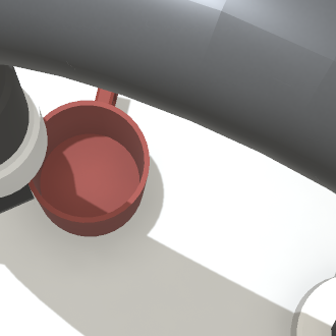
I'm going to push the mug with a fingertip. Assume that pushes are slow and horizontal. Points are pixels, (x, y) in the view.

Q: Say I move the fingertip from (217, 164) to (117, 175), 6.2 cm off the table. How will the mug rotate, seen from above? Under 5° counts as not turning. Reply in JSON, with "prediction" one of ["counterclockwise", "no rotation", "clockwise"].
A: {"prediction": "clockwise"}

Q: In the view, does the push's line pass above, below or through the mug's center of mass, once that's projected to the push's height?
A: Below it

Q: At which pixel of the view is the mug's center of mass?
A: (90, 166)
